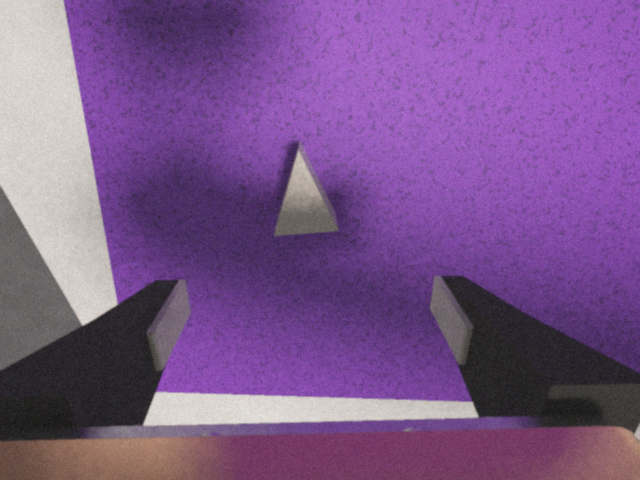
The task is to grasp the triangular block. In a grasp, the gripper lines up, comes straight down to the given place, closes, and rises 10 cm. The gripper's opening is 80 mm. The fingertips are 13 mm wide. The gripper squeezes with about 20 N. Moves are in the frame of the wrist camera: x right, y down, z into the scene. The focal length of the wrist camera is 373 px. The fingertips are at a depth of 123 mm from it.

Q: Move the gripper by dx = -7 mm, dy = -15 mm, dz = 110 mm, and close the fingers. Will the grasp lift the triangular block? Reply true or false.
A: false

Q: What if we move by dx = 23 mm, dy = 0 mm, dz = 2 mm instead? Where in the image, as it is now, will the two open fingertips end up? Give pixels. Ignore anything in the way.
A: (261, 295) and (499, 291)

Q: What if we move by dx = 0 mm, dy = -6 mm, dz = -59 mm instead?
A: (65, 311) and (533, 303)

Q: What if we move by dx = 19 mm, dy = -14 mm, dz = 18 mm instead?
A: (257, 251) and (468, 249)
